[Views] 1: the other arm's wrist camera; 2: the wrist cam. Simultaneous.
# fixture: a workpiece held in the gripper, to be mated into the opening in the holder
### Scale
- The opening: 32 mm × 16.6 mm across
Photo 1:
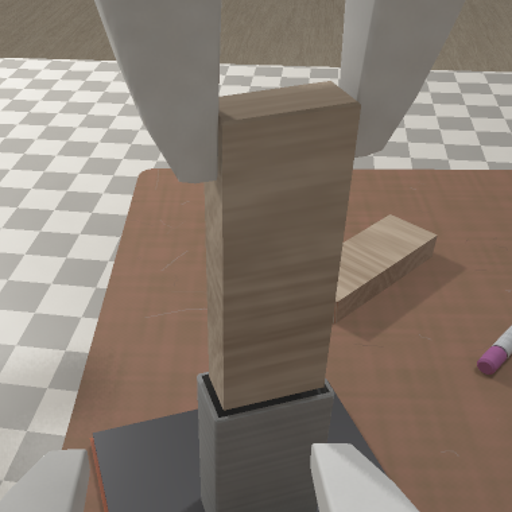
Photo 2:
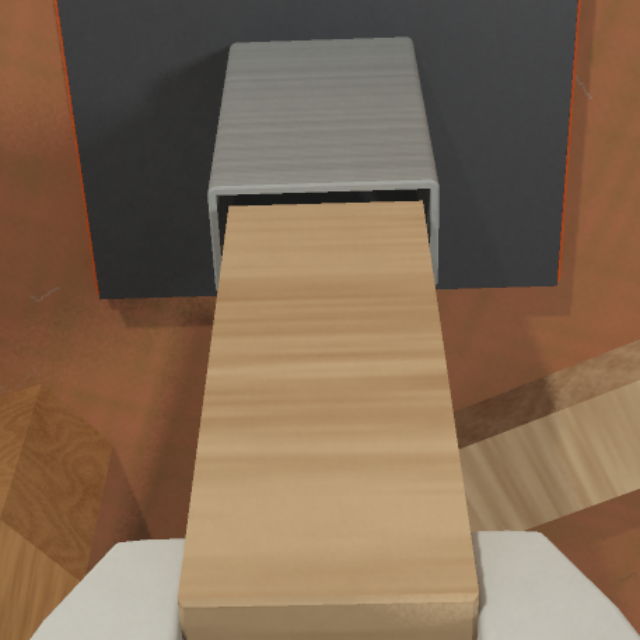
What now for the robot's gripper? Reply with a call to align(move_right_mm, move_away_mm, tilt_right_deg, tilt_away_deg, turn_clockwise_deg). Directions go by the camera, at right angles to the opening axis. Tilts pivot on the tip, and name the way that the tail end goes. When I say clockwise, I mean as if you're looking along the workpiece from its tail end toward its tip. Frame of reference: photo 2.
align(-0.3, 0.0, 0, 0, 0)
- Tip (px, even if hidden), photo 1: [265, 382]
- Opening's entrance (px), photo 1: [264, 383]
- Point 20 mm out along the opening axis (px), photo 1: [267, 329]
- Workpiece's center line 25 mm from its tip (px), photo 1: [269, 313]
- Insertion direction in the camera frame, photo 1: [0.03, 0.78, 0.63]
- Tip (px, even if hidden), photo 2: [326, 240]
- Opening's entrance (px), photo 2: [324, 240]
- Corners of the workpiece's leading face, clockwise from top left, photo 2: [233, 207], [418, 202], [418, 273], [238, 278]
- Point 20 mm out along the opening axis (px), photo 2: [326, 311]
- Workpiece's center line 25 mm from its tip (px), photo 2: [327, 332]
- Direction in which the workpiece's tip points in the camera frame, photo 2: [0.01, -0.51, 0.86]
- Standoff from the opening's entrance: 0 mm
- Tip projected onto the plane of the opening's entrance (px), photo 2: [326, 240]
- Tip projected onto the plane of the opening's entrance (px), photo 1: [265, 383]
